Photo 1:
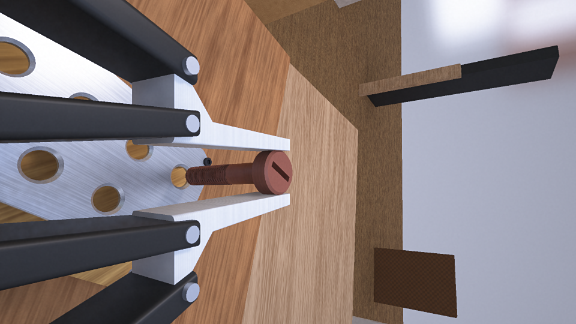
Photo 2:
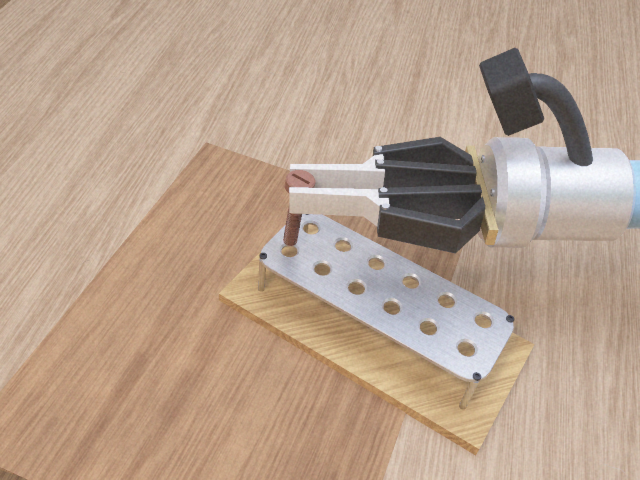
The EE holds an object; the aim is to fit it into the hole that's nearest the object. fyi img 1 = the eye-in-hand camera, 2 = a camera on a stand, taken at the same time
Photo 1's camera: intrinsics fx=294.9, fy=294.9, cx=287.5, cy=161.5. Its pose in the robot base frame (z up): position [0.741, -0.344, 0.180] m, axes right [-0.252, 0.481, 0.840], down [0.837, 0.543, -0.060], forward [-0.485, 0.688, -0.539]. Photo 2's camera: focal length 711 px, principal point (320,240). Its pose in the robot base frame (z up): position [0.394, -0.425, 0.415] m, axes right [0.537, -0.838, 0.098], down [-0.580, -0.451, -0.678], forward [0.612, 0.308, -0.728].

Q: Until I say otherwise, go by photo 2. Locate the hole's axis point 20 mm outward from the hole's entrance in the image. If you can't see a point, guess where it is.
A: (291,230)
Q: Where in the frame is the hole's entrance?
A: (289,249)
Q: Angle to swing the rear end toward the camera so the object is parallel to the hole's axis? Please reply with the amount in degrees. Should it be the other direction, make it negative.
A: 0
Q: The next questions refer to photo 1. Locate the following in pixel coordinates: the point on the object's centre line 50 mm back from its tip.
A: (264,172)
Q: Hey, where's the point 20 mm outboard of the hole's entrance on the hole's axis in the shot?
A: (207,175)
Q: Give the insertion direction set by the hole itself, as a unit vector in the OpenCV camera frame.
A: [-0.84, 0.06, 0.54]
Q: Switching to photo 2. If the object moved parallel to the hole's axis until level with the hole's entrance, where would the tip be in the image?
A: (289,249)
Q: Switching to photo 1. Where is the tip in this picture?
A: (192,176)
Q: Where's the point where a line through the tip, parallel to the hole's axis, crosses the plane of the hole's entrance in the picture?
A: (182,176)
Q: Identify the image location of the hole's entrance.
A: (181,176)
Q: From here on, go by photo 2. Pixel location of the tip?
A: (290,241)
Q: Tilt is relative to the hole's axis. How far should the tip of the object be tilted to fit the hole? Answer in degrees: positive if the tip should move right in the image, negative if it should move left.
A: +3°
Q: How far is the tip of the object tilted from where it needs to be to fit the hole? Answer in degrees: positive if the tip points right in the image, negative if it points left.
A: -3°
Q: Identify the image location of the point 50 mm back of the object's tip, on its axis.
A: (299,188)
